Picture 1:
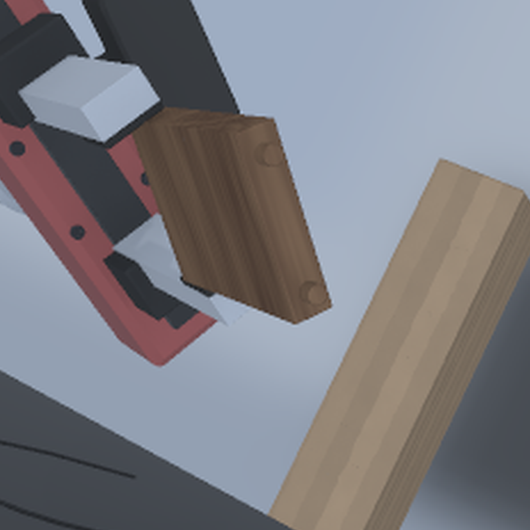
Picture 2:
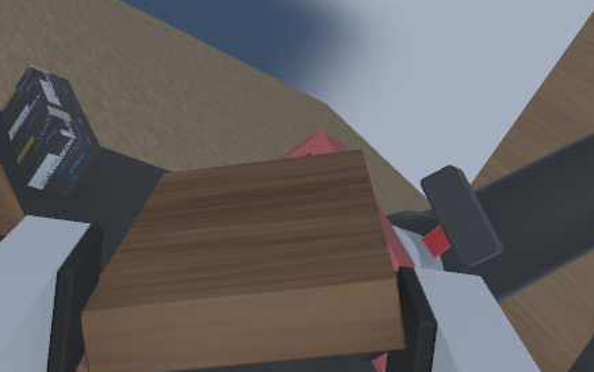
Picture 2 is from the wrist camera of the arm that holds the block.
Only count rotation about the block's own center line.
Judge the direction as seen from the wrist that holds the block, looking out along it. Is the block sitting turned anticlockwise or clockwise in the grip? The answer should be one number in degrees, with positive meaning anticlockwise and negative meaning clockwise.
15

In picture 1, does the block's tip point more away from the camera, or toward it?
Toward
